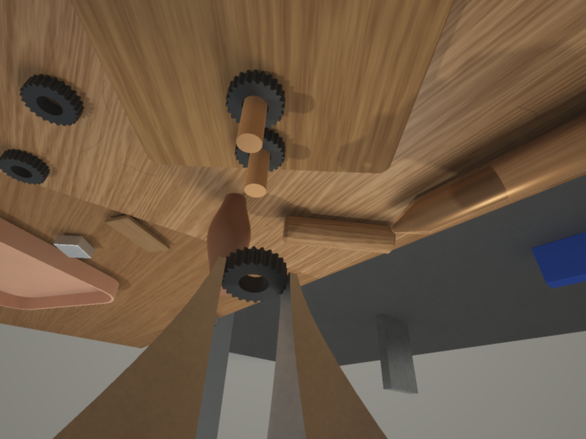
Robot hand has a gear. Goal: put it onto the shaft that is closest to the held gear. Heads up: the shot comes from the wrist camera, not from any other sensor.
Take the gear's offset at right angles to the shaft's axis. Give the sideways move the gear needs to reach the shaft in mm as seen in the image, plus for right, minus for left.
-4 mm
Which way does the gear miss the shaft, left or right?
right
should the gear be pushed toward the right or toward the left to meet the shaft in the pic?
toward the left
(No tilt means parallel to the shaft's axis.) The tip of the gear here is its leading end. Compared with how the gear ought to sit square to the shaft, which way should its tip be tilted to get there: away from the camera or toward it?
Toward it
